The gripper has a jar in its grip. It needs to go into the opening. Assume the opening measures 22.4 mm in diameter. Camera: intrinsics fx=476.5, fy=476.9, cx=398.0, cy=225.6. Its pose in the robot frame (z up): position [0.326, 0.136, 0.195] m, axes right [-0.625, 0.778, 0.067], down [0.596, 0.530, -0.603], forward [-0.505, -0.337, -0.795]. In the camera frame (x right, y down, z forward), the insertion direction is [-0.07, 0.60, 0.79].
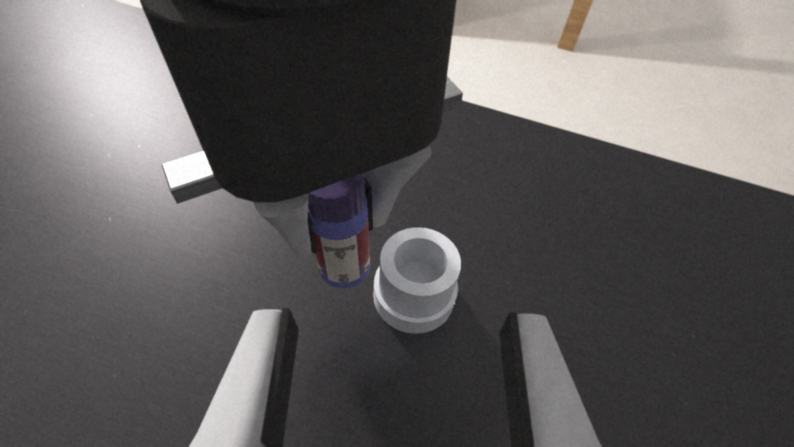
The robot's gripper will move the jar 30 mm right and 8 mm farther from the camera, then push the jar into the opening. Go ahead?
No. Swing the jar's top 2.5° right, pivoting on its lower end. Then make that move, and guide it straight in.
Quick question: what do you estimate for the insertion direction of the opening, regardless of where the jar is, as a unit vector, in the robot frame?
[0.00, 0.00, -1.00]
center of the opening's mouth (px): [420, 259]
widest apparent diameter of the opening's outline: 54 px
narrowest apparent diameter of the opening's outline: 45 px
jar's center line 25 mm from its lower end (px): [340, 231]
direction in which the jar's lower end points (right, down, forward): [-0.02, 0.59, 0.80]
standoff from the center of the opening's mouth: 2 mm
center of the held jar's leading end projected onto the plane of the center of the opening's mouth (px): [344, 270]
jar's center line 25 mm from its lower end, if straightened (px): [343, 231]
